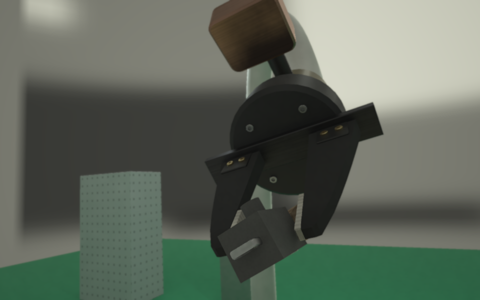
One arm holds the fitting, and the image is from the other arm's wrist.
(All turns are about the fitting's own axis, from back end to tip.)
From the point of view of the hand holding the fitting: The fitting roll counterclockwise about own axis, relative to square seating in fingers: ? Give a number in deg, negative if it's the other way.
-17
